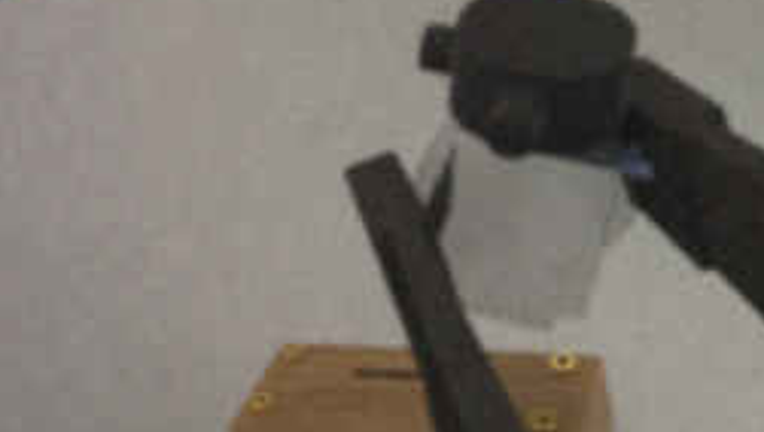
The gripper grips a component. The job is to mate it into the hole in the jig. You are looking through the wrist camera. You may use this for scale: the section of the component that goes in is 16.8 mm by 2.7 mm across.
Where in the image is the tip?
[506, 317]
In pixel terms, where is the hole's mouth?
[394, 373]
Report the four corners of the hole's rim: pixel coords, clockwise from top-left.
[357, 367], [437, 371], [433, 380], [352, 376]
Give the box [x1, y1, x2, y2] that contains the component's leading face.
[461, 301, 552, 335]
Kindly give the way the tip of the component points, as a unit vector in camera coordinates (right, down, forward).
[0.07, 0.78, 0.62]
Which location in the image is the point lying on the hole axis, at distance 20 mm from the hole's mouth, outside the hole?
[369, 286]
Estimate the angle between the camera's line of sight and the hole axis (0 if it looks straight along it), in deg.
54.9°
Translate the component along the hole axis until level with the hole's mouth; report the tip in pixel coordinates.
[520, 376]
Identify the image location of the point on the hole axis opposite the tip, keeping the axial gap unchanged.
[378, 318]
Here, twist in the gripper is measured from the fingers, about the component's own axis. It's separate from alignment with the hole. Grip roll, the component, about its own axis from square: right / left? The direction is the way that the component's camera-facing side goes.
Left
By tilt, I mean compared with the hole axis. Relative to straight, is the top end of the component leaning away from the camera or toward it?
It leans 15.9 degrees toward the camera.
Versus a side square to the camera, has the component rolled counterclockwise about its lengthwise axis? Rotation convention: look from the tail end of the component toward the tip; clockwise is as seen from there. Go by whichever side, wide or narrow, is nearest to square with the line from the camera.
No
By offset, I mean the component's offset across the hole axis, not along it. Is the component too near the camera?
Yes
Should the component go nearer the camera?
No
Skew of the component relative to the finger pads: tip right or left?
Left
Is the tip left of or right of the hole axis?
Right
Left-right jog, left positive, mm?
22.5 mm
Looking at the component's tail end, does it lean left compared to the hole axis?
No
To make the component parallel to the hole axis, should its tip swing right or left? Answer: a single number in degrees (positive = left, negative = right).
-12.4
